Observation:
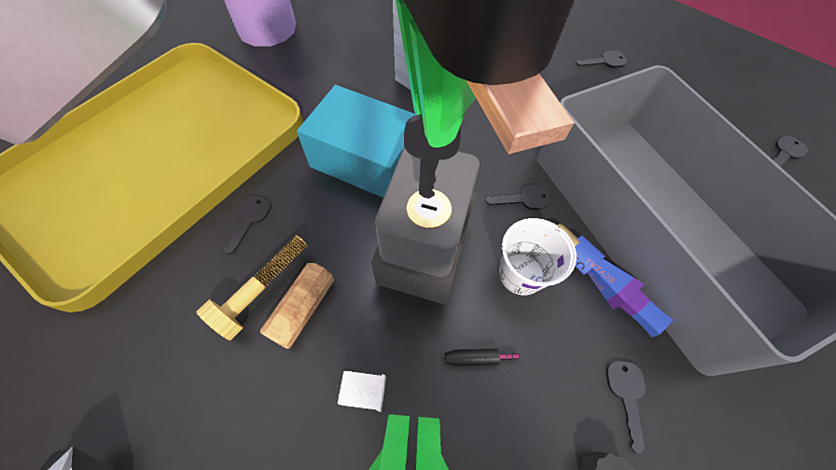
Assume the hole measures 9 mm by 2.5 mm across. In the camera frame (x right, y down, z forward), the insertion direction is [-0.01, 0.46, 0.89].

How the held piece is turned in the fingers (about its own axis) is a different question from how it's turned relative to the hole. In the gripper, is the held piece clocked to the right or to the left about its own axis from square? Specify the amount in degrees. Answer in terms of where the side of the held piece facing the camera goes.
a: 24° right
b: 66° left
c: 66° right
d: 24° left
d

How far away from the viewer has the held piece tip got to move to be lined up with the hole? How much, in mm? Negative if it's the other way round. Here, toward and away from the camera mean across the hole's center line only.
4.0

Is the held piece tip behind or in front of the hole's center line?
In front

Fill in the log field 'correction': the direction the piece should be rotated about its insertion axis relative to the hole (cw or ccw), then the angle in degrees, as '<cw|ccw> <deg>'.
cw 11

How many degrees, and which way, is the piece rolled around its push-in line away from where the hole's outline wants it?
11° counterclockwise.

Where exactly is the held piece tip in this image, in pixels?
(426, 196)

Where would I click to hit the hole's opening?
(429, 207)

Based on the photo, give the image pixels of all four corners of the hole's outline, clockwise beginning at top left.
(421, 203), (437, 207), (436, 211), (420, 207)

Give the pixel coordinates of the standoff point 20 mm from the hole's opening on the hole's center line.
(431, 186)

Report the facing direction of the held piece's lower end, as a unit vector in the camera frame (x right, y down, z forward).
[-0.01, 0.48, 0.88]

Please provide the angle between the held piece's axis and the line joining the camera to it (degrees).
35

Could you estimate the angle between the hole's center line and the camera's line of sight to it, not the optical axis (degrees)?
32

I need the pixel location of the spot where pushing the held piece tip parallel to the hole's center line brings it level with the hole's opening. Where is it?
(425, 213)

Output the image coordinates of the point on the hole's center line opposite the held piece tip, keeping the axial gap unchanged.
(430, 190)

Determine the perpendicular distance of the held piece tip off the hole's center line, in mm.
4.3
